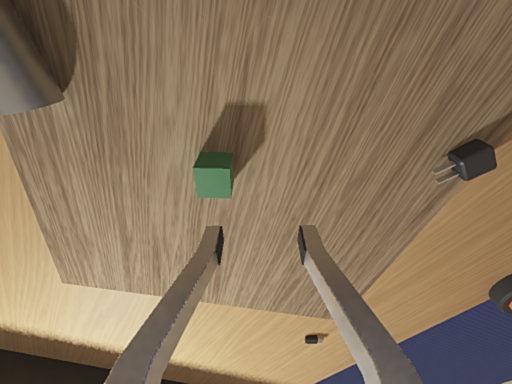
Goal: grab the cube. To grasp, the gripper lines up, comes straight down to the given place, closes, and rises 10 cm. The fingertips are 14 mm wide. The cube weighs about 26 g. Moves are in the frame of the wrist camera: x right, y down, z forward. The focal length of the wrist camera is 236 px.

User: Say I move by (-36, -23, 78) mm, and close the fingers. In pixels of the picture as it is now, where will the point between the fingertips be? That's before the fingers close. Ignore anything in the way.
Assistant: (222, 195)

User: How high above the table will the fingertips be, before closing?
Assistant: 14 mm

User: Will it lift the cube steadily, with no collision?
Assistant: No.

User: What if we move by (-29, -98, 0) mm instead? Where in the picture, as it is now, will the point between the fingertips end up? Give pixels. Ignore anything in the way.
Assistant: (215, 84)

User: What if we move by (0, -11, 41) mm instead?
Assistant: (259, 210)

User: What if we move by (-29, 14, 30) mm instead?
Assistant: (223, 243)

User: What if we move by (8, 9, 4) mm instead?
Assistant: (272, 245)

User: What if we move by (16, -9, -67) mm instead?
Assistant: (307, 241)

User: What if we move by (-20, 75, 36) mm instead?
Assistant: (235, 318)

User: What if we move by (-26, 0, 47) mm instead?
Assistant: (229, 223)

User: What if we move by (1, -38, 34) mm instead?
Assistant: (261, 178)
